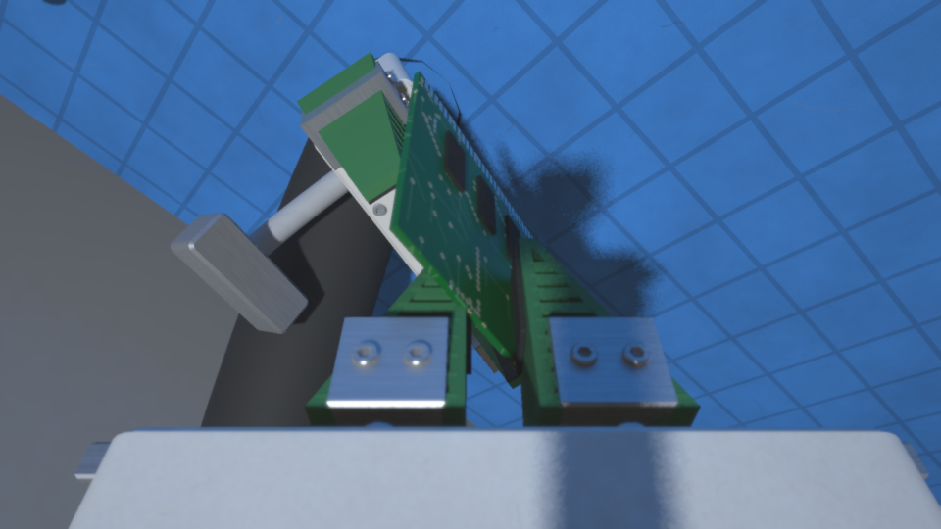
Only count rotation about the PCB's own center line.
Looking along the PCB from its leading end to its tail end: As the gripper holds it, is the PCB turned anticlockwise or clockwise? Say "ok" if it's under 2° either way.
Clockwise
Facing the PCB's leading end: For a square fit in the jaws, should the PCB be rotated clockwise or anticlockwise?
Anticlockwise
